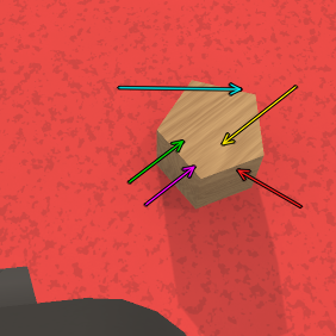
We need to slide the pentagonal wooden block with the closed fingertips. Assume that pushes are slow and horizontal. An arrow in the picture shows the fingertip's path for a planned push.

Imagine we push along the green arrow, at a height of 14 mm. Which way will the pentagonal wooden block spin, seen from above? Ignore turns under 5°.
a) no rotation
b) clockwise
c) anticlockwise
b
